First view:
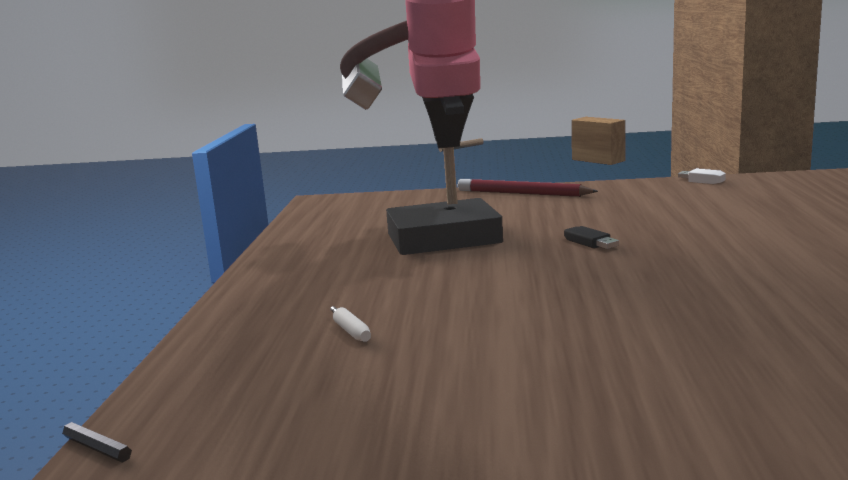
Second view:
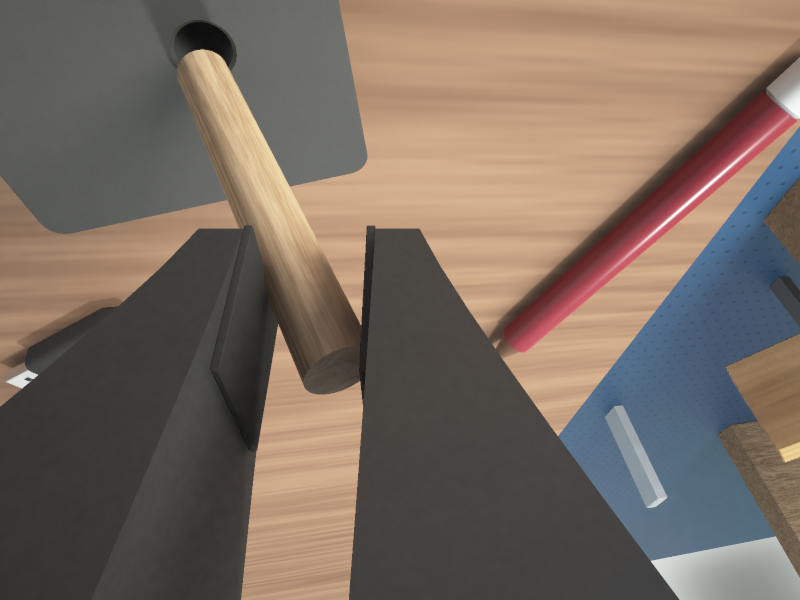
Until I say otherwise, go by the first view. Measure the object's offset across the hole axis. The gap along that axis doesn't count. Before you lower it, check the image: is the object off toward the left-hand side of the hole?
No

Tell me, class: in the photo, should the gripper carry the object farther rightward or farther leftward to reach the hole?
It should carry it farther leftward.

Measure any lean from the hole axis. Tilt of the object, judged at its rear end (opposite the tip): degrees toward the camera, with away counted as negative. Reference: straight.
-13.4°

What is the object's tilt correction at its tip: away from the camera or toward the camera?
The tip needs 13.4° away from the camera.

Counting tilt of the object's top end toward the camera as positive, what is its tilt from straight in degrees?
-13.4°
